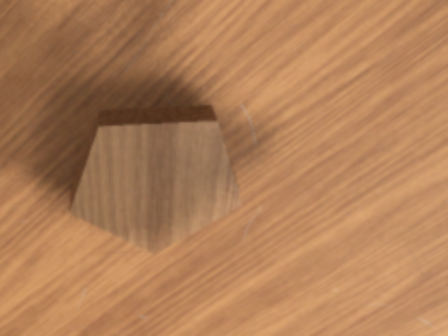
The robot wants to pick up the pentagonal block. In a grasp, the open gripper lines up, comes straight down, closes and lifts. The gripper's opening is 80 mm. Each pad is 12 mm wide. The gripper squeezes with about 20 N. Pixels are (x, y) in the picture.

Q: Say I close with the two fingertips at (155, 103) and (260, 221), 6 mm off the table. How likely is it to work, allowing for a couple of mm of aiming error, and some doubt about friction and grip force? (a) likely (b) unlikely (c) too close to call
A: b
